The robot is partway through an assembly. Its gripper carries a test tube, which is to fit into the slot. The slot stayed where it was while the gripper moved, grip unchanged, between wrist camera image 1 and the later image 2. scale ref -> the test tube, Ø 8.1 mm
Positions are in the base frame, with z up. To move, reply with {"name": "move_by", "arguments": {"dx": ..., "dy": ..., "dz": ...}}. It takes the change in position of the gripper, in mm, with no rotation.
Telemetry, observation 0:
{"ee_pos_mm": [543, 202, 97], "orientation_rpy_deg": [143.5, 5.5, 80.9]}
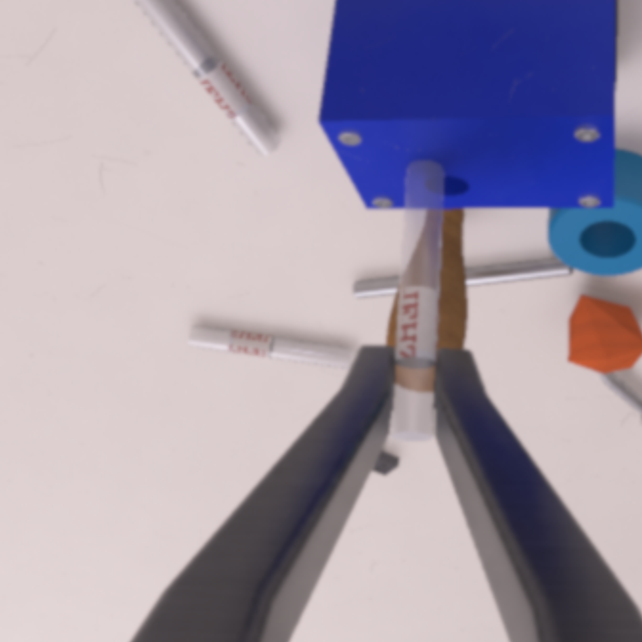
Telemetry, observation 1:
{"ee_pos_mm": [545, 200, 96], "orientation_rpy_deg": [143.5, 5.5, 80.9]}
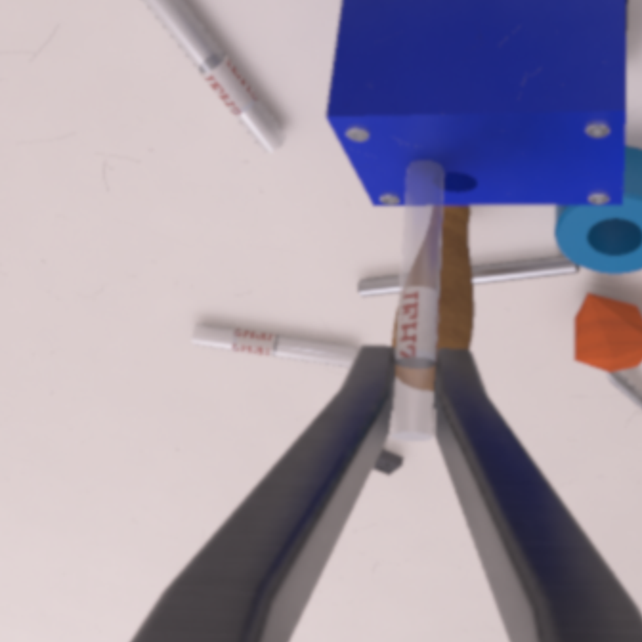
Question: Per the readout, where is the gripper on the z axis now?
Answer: 96 mm
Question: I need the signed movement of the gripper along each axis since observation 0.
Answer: [2, -2, -1]
